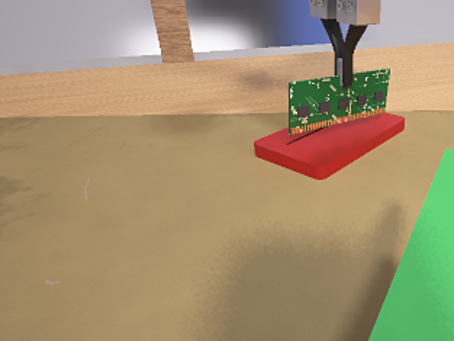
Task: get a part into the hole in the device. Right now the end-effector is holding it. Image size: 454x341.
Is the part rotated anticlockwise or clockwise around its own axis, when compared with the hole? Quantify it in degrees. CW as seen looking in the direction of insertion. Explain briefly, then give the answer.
Across its bottom, its midline runs from (291, 134) to (382, 112)
Matched to the hole, that would run from (302, 140) to (371, 108)
So it's rolled about 16° clockwise
So: 16° clockwise
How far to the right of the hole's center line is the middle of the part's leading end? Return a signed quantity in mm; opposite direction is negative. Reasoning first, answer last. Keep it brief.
Bottom at (340, 122), hole at (327, 125)
Gap along the axis ≈ 7.0 mm
Pushed straight in, it lands at (341, 132)
Its miss has a component of 13.9 px to the right
Scale that way ≈ 1.58 px/mm
Offset = 13.9 / 1.58 = 8.8 mm
So: 8.8
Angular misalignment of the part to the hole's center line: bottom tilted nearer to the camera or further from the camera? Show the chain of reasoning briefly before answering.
If it were straight, the part would be seen about 69° from end-on
It's seen about 66° from end-on
Its tail end leans 69 - 66 = 3° nearer to the camera, so its bottom points further from the camera
So: further
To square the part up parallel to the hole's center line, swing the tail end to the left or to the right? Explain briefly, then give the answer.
Bottom at (340, 122)
20 mm back along its center line: (343, 91)
If it were straight, that would be at (340, 91)
The difference has a component of 2.6 px to the right
At about 1.69 px/mm, that's 2.6 / 1.69 = 1.5 mm
Its tail end leans asin(1.5 / 20) = 4° that way, so its bottom points to the left
So: left
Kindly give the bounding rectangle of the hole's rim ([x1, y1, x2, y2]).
[287, 111, 359, 144]
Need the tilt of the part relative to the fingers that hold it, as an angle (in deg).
5
